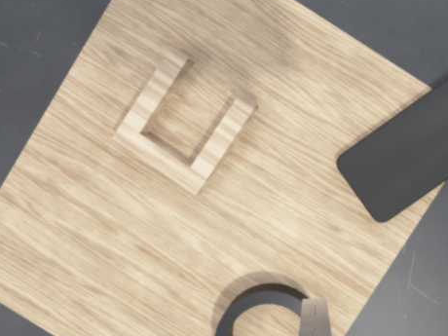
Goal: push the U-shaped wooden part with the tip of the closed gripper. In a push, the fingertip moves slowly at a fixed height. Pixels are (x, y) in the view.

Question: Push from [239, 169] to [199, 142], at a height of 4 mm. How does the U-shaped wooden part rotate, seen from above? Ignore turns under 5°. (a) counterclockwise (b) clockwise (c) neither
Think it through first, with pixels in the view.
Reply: In the view, it goes mostly left.
The center of mass is at [181, 130].
The push's line passes through the center of mass.
Pushing left, through the center of mass, slides it with almost no turn.
Answer: c
